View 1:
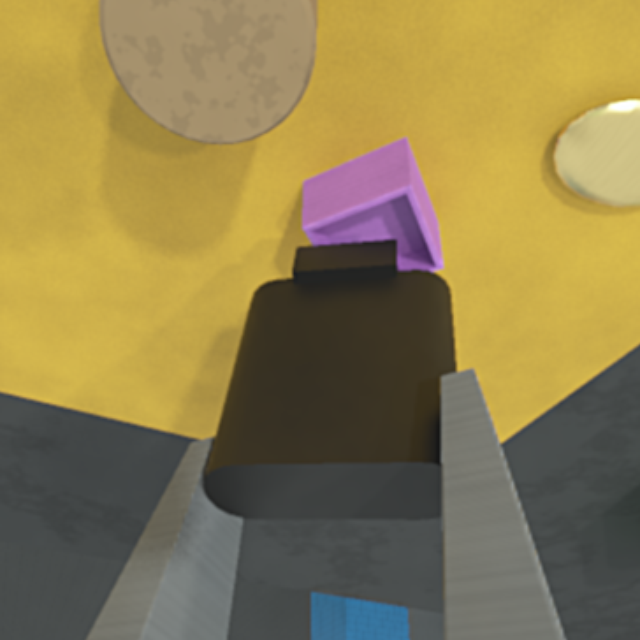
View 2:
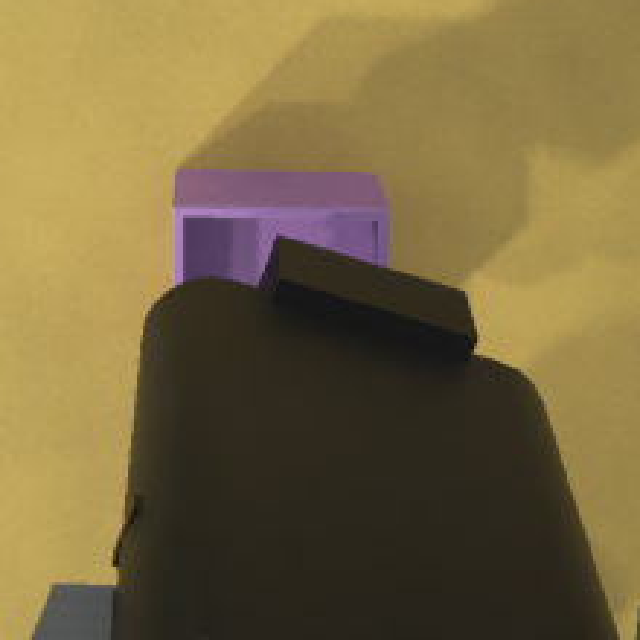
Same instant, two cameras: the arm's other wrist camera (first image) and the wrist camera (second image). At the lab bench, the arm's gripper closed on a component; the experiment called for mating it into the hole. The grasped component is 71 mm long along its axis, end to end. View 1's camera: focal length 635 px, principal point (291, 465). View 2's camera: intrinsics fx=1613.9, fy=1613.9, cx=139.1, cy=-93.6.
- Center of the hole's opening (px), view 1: (375, 249)
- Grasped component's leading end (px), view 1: (350, 283)
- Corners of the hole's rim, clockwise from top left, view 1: (310, 230), (406, 193), (436, 267), (348, 296)
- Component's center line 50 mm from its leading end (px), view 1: (337, 416)
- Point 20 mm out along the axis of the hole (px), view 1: (377, 304)
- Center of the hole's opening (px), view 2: (279, 313)
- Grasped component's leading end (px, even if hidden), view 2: (338, 340)
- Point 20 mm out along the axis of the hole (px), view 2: (284, 369)
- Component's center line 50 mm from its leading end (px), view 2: (370, 609)
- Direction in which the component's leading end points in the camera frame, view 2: [0.05, -0.29, 0.96]
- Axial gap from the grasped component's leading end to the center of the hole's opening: 9.5 mm
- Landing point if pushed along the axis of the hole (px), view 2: (333, 315)
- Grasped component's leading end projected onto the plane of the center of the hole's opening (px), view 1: (349, 258)

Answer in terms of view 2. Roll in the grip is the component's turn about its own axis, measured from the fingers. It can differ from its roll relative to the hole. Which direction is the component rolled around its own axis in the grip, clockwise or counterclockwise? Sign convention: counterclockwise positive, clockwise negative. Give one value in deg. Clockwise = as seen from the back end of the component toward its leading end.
-17

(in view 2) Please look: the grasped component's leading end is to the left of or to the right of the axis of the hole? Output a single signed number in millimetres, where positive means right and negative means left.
7.3

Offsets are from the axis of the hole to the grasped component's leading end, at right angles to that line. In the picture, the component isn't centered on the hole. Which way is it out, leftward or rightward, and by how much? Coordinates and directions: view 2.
Rightward, 7.3 mm

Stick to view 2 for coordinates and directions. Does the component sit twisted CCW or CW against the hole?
It sits twisted 17° CW.

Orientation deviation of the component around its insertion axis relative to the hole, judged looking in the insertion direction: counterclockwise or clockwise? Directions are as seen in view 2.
clockwise

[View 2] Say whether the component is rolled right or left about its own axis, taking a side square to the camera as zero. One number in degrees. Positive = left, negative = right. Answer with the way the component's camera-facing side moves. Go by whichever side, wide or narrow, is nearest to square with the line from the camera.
-25

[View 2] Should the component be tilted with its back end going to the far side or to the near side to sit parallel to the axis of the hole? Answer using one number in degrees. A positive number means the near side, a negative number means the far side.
11

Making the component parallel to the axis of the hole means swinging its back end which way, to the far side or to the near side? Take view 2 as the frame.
Near side
